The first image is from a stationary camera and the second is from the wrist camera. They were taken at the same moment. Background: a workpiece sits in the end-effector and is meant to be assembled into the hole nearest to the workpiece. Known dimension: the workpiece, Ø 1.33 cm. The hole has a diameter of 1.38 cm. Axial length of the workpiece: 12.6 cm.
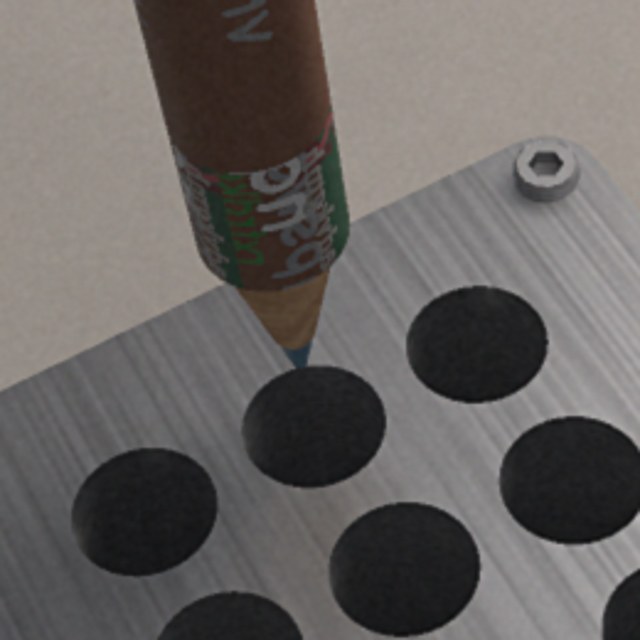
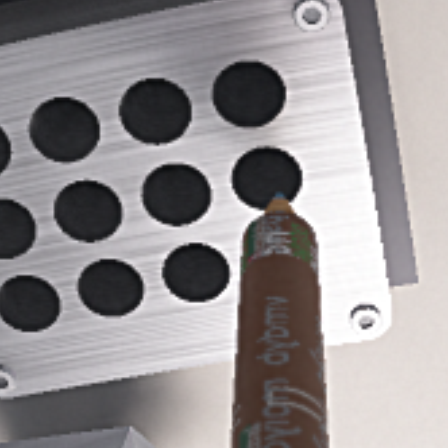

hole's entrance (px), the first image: (313, 425)

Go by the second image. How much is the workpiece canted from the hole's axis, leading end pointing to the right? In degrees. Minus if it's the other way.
0.0
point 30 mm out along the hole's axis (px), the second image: (265, 250)
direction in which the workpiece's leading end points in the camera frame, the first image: [0.08, 0.58, 0.81]
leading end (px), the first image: (300, 362)
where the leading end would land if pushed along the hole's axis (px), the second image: (279, 180)
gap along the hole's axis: 7.2 mm
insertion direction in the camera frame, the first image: [0.08, 0.58, 0.81]
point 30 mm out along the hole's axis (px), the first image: (274, 233)
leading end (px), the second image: (279, 195)
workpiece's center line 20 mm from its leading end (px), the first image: (273, 231)
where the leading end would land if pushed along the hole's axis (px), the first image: (309, 404)
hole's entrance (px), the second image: (266, 179)
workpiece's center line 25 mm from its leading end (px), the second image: (279, 257)

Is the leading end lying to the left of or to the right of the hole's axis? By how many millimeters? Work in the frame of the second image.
2.5 mm right
